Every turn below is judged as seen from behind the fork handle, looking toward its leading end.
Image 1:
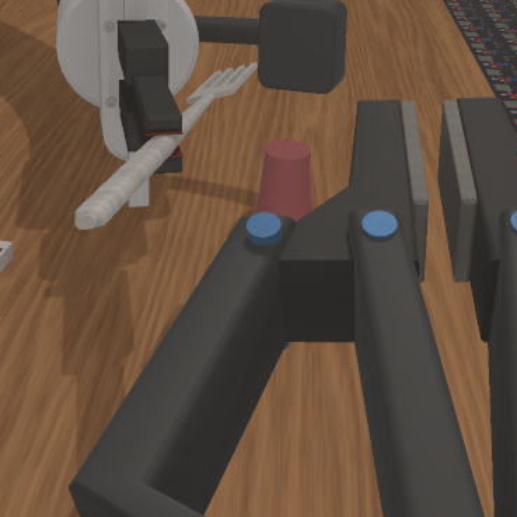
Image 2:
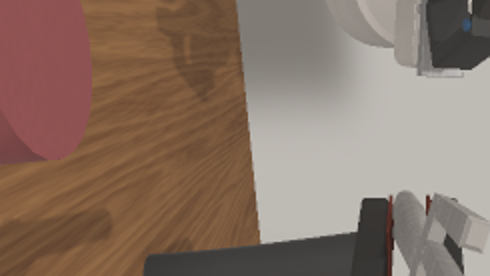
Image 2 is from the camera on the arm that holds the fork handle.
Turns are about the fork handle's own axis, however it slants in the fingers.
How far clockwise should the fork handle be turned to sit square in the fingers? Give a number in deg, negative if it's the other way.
-17
